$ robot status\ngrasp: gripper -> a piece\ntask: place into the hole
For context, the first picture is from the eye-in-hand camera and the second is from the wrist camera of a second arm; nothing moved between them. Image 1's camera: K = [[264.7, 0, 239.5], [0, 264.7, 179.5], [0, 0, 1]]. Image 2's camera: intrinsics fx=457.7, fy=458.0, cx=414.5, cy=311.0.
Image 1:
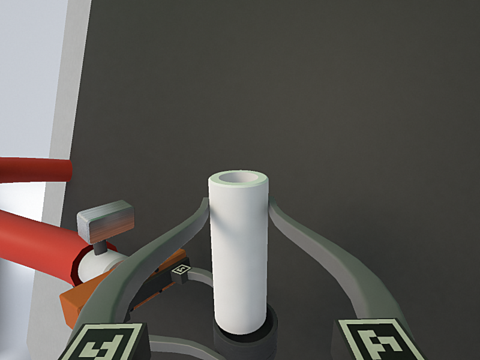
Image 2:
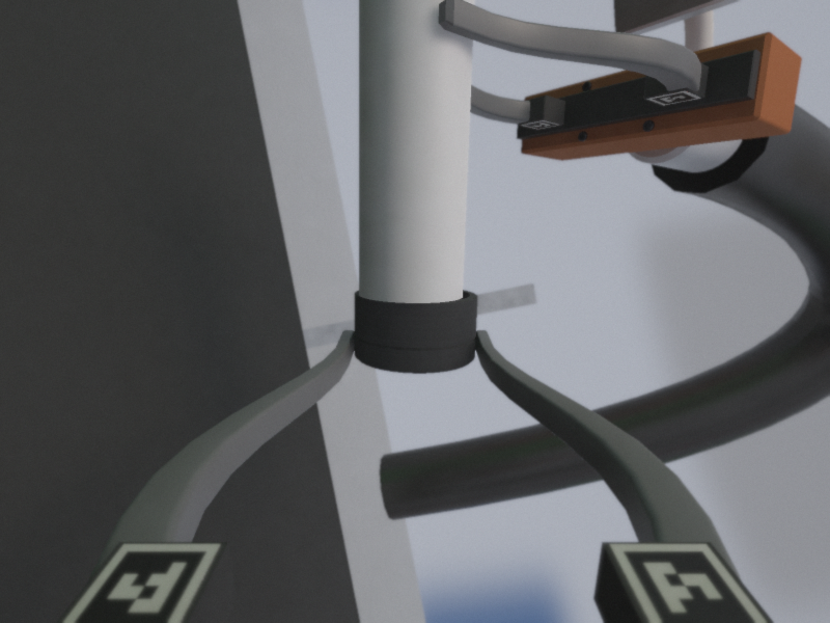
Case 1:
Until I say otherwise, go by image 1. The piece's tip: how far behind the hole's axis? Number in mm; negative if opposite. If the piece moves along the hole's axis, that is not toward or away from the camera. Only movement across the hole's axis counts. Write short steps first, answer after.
Image 1: tip at (240, 313), hole at (245, 318)
Image 2: tip at (410, 294), hole at (416, 293)
Let g be the gap along the axis, d the offset away from image 1's camera, and s the offset to the right in image 1
s ≈ -3.4 mm
In image 1 it looks 3.5 mm out along the axis: 0.72 g + 0.69 d + 0.01 s = 3.5
In image 2 it looks -0.6 mm out along the axis: 0.99 g - 0.08 d + 0.11 s = -0.6
Solving: g = 0.2 mm, d = 4.9 mm
Final answer: 4.9

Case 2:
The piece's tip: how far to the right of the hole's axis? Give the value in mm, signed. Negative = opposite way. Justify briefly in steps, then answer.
Tip at (240, 313), hole at (245, 318)
Gap along the axis ≈ 0.2 mm
Pushed straight in, it lands at (240, 313)
Its miss has a component of 4.8 px to the left
Scale that way ≈ 1.4 px/mm
Offset = 4.8 / 1.4 = 3.4 mm
Final answer: -3.4
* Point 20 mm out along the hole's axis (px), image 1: (245, 294)
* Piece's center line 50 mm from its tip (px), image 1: (239, 251)
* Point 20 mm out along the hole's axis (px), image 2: (417, 238)
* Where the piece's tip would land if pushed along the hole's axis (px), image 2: (410, 295)
